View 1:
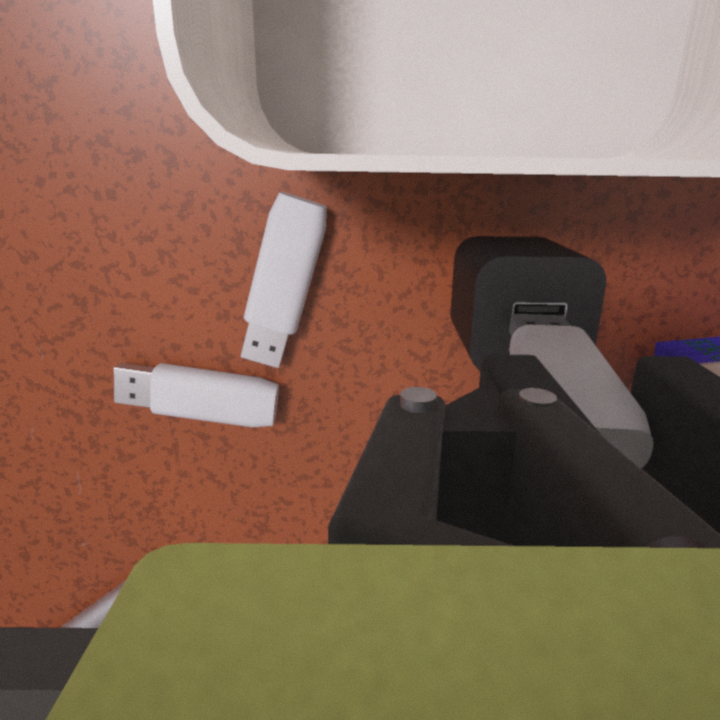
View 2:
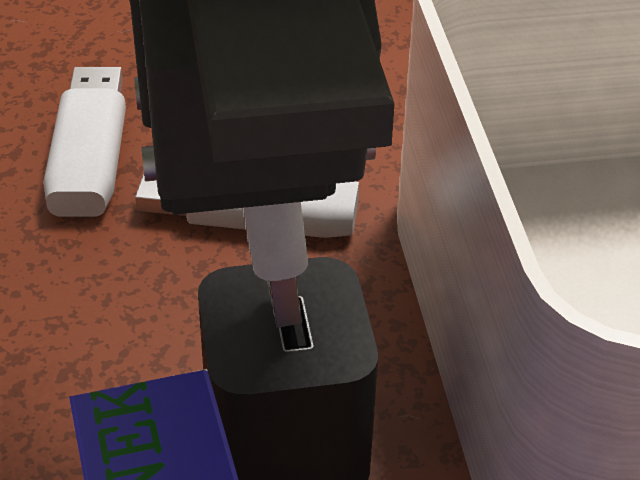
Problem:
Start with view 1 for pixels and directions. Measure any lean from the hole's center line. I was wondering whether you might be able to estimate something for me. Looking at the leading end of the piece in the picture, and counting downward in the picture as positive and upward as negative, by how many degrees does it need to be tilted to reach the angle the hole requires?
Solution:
+5°
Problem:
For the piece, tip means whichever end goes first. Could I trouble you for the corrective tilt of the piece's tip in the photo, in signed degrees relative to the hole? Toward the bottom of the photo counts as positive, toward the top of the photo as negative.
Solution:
+5°
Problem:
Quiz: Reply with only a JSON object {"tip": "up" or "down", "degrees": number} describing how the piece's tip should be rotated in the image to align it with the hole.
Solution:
{"tip": "down", "degrees": 5}
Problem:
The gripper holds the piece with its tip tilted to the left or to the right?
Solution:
The tip is tilted to the right.
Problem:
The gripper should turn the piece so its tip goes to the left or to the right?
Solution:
So the tip goes to the left.
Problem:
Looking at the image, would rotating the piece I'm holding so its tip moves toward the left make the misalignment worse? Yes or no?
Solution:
No
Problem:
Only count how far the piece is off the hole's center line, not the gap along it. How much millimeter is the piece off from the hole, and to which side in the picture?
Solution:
1.6 mm to the left
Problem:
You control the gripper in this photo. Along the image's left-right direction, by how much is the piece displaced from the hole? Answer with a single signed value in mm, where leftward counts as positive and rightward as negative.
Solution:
+1.6 mm
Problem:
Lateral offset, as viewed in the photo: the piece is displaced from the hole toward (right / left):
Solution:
Left
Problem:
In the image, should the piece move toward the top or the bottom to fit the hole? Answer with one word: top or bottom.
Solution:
top
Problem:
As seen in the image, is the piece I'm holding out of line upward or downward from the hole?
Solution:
downward
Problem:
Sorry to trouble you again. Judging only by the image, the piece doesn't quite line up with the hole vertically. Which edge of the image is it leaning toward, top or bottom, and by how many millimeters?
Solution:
Bottom, 1.3 mm
